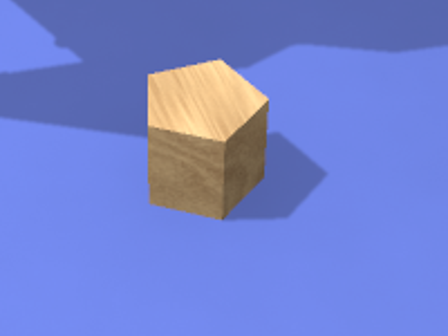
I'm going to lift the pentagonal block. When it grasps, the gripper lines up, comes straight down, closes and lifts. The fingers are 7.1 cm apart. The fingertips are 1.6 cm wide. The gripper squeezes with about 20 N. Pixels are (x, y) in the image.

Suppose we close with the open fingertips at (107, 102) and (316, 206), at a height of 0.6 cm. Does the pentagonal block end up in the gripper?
Yes.
